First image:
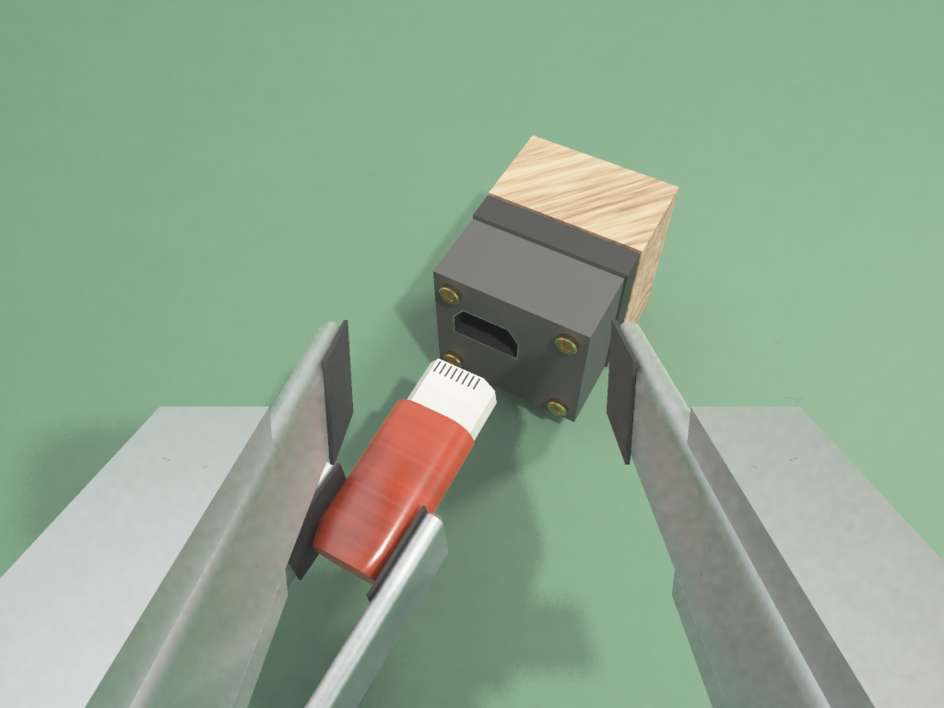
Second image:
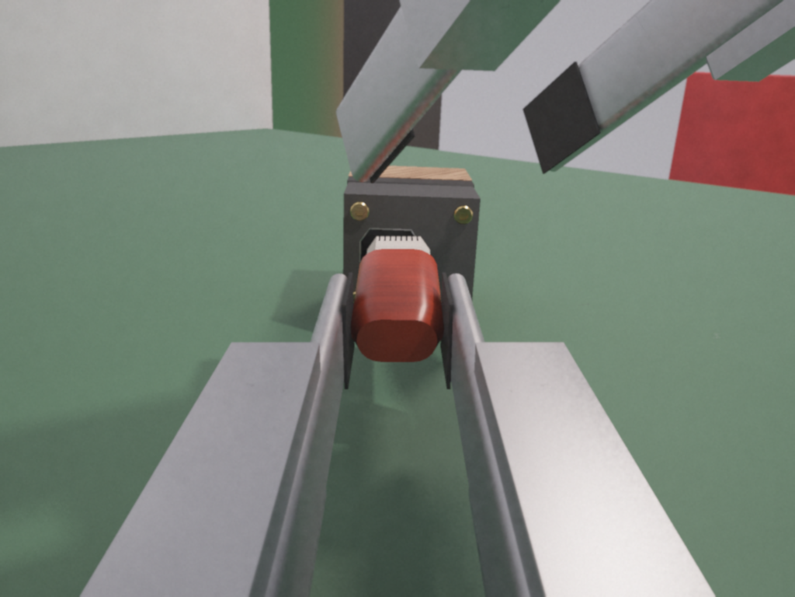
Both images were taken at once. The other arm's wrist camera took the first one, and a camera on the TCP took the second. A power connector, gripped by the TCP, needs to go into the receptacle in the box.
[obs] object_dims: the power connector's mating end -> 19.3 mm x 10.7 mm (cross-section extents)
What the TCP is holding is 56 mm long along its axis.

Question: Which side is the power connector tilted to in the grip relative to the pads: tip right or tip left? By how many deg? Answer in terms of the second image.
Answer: 0°
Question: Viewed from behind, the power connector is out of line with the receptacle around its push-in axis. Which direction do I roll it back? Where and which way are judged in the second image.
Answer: Clockwise
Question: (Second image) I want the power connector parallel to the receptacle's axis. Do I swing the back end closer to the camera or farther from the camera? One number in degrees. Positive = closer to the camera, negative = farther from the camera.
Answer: +6
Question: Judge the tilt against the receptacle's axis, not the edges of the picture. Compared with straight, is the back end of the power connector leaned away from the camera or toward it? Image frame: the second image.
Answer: Away from the camera
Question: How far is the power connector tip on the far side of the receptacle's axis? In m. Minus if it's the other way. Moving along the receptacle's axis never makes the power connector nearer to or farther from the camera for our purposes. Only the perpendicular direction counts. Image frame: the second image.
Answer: -0.0028
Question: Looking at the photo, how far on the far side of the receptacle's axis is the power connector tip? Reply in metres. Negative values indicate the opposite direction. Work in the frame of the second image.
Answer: -0.0028
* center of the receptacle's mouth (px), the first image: (485, 332)
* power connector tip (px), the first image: (463, 378)
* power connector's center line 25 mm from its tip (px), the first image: (413, 457)
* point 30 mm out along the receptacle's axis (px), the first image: (430, 415)
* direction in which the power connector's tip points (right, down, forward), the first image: [0.48, -0.77, 0.41]
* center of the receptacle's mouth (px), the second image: (389, 245)
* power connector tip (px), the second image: (398, 252)
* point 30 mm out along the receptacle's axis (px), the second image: (388, 273)
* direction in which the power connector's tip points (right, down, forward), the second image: [0.01, -0.44, 0.90]
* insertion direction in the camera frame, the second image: [0.00, -0.35, 0.94]
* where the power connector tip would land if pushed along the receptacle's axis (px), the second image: (398, 238)
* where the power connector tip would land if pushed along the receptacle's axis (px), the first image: (494, 330)
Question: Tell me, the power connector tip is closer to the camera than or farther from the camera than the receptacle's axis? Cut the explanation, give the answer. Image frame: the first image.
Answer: closer
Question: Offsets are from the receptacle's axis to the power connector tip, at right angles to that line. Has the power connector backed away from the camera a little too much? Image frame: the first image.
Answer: No
